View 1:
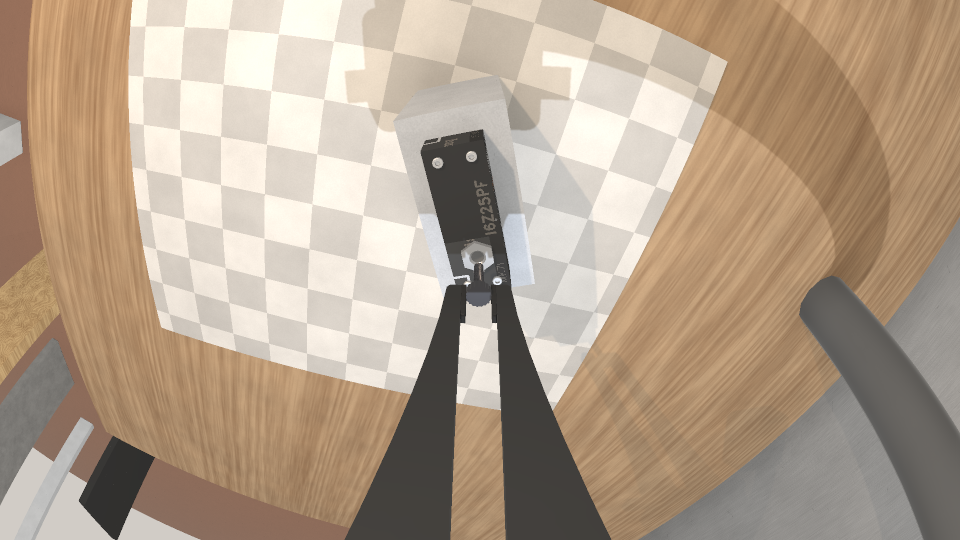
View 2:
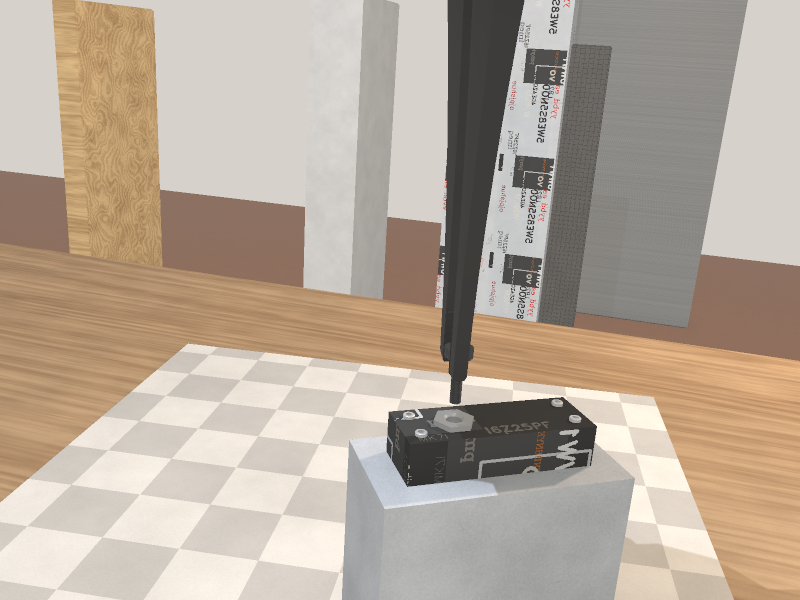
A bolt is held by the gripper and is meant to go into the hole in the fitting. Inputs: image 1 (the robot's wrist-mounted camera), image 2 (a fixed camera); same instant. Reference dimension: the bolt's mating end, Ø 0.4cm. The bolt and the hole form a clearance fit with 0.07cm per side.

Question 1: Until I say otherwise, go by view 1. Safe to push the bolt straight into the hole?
Yes. It's lined up and straight, so push it straight in.
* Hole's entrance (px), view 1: [477, 257]
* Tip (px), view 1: [478, 266]
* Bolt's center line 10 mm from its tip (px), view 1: [478, 281]
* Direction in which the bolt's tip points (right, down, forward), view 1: [0.00, -0.56, 0.83]
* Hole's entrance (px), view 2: [453, 418]
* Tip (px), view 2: [455, 402]
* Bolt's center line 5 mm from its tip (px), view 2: [456, 388]
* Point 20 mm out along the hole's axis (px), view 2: [458, 363]
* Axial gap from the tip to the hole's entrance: 6 mm
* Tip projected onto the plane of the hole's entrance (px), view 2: [453, 418]
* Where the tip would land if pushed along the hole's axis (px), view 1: [478, 258]
